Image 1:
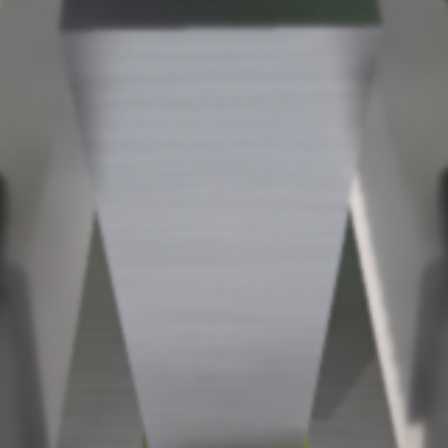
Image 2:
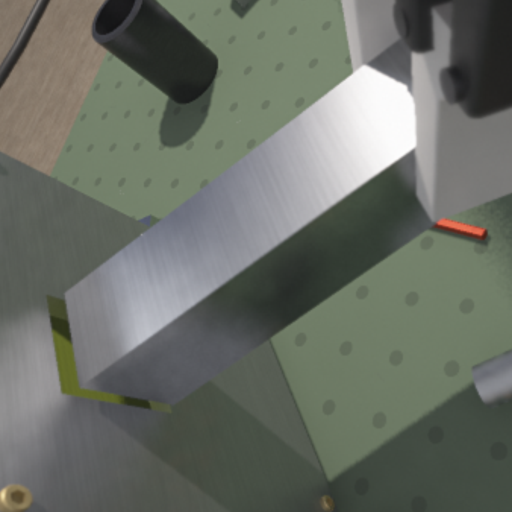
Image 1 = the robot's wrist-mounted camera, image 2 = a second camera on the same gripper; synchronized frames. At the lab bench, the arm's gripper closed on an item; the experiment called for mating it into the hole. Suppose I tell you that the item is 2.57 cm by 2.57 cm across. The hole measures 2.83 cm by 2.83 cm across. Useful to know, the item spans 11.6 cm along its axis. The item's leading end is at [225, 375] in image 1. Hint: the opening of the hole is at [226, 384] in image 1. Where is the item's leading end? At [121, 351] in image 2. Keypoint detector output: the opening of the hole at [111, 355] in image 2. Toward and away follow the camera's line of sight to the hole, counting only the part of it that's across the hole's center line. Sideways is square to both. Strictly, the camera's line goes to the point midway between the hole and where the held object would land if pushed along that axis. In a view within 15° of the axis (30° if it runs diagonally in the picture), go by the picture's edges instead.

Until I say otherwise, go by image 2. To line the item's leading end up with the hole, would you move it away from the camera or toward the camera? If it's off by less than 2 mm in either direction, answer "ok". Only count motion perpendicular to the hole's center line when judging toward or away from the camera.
ok

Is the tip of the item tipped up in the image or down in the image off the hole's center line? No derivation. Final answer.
Up

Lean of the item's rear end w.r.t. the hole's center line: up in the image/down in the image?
Down
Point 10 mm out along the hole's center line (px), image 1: [222, 366]
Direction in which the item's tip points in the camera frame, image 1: [0.03, 0.62, 0.79]
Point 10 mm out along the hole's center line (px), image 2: [140, 331]
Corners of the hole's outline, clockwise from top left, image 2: [45, 294], [148, 327], [172, 413], [61, 393]
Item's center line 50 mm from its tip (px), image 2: [282, 234]
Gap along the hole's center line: 2.2 mm
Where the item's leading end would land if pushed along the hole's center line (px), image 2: [114, 356]
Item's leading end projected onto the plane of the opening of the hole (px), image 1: [226, 379]

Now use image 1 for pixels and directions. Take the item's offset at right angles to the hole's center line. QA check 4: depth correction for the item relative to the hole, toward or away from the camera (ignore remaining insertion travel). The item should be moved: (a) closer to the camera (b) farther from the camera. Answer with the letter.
a

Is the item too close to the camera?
No.

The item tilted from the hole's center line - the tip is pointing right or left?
Left

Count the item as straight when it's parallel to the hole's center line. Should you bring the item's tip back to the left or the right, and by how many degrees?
The right, 4°

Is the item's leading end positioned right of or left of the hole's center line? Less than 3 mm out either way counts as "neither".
neither
